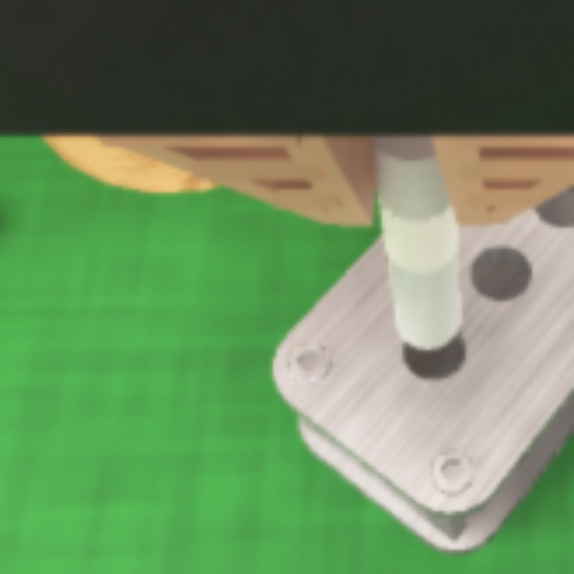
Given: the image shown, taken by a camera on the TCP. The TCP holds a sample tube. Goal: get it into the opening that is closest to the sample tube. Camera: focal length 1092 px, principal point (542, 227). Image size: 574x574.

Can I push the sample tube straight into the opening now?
Yes. It's lined up and straight, so guide it straight in.
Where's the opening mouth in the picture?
(434, 350)
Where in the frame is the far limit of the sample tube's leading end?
(424, 298)
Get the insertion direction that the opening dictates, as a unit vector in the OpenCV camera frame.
[-0.03, 0.49, 0.87]
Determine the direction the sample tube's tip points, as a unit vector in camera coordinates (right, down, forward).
[-0.06, 0.49, 0.87]
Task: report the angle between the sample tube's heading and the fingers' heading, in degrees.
3 deg
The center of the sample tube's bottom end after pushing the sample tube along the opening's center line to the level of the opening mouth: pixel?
(432, 350)
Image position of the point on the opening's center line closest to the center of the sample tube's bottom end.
(430, 322)
